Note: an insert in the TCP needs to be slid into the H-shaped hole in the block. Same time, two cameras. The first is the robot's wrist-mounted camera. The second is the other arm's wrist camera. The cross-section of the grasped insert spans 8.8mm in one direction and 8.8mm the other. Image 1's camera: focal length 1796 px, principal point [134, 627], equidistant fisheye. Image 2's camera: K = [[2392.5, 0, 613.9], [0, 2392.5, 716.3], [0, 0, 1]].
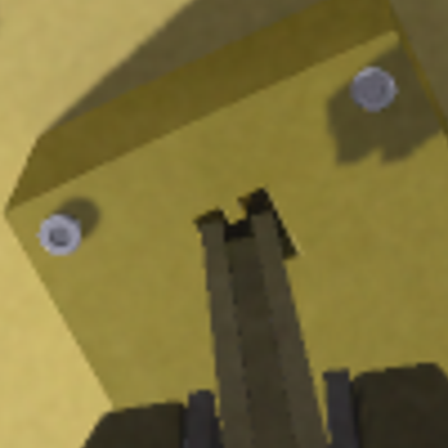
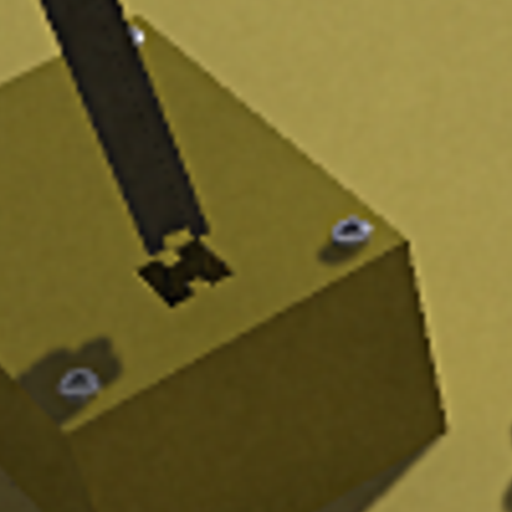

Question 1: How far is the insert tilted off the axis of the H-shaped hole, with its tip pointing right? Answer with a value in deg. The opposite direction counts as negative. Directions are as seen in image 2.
4
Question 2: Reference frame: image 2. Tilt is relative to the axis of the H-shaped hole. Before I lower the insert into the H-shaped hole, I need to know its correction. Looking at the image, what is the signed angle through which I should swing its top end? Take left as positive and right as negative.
-4°
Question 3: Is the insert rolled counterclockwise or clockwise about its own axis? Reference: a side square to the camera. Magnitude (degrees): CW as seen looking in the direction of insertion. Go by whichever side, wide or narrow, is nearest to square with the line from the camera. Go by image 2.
Hard to tell from this view: probably between 23 degrees clockwise and 7 degrees counterclockwise. A closer look or another angle would help.
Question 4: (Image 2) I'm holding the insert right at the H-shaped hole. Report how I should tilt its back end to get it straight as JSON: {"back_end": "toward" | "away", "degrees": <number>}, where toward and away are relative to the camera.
{"back_end": "away", "degrees": 2}
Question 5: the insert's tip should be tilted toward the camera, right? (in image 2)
yes
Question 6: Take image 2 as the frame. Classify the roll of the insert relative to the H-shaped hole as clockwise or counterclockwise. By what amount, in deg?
16 degrees clockwise
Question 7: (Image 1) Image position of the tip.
[242, 251]
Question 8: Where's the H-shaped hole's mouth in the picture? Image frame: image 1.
[247, 236]
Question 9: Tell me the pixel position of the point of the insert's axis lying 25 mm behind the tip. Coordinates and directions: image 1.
[254, 318]
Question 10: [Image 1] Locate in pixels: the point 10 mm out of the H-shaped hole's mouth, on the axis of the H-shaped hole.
[245, 263]
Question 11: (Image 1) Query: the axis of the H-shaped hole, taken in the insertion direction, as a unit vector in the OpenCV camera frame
[0.07, -0.52, 0.85]
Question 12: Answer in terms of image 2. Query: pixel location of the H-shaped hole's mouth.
[183, 271]
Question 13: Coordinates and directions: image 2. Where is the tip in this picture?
[172, 227]
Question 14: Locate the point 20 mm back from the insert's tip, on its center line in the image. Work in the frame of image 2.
[124, 110]
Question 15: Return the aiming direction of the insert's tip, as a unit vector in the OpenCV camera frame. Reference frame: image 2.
[0.16, 0.58, 0.80]
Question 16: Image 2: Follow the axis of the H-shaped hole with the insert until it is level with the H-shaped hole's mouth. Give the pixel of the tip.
[187, 275]
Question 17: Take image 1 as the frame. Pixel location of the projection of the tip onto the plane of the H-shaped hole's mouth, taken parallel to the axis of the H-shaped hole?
[243, 229]
